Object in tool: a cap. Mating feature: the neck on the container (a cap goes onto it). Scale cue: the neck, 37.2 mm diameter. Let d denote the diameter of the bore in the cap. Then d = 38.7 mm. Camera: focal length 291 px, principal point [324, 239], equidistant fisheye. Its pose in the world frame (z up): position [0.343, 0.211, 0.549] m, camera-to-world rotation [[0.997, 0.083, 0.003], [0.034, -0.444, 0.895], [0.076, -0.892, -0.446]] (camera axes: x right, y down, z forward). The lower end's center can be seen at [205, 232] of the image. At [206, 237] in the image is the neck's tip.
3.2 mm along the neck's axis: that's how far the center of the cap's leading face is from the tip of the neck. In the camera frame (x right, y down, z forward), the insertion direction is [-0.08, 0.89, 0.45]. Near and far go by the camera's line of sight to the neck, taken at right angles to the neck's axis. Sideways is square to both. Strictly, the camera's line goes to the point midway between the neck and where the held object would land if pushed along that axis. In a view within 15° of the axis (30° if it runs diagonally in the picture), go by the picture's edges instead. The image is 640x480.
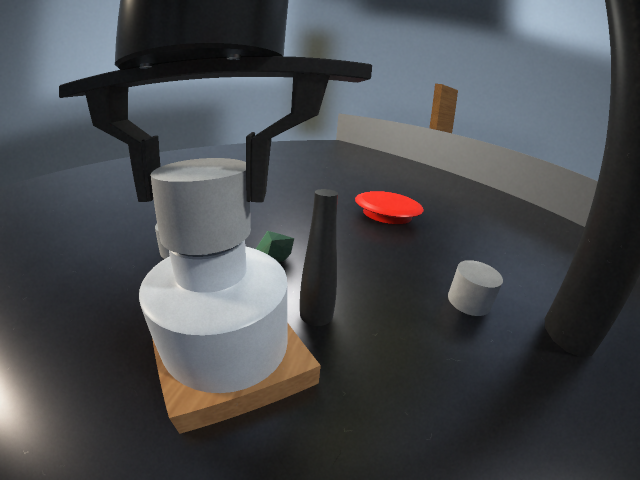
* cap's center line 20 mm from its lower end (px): [201, 190]
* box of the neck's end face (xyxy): [169, 222, 243, 256]
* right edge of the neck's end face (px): [242, 233]
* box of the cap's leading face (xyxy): [160, 214, 250, 255]
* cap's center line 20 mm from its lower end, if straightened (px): [201, 190]
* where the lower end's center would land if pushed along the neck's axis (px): [205, 238]
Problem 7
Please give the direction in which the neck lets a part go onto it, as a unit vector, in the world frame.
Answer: [0.00, 0.00, -1.00]
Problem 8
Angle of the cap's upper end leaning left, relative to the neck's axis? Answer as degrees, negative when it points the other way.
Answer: 0.0
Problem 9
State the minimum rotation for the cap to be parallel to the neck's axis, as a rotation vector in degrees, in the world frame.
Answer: [0, 0, 0]
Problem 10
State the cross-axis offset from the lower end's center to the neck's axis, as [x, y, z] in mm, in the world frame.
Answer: [-0.2, 0.5, 0.0]
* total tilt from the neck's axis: 0.0 degrees
